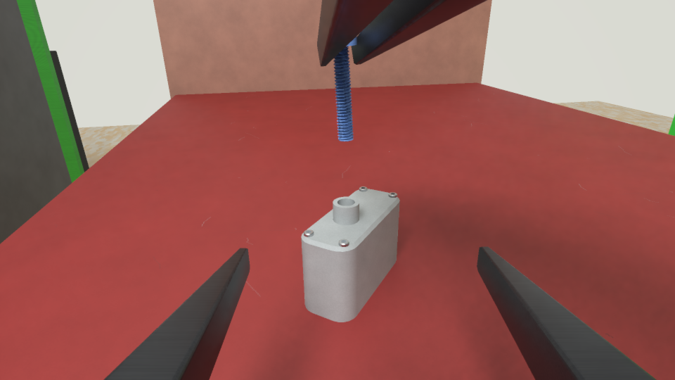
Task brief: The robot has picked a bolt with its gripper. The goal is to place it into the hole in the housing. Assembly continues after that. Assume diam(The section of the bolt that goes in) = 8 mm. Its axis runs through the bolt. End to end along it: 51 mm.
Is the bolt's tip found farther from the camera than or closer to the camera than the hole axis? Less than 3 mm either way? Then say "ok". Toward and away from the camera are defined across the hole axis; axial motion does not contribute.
ok
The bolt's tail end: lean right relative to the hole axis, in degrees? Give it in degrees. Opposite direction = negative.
-2.9
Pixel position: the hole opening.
[346, 202]
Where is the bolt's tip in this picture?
[345, 139]
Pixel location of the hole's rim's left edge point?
[337, 202]
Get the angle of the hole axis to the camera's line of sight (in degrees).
65.0°
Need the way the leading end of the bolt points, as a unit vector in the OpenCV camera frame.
[0.06, 0.91, 0.42]
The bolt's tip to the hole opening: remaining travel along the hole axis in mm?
35.0 mm
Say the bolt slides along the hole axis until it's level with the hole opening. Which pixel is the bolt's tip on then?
[346, 201]
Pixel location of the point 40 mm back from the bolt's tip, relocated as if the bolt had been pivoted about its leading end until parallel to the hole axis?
[345, 56]
